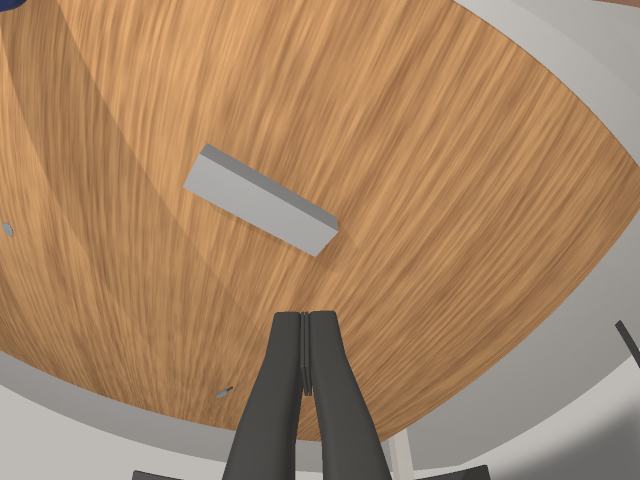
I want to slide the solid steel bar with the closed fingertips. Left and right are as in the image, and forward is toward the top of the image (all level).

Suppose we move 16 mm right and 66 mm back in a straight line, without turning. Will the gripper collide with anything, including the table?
No.
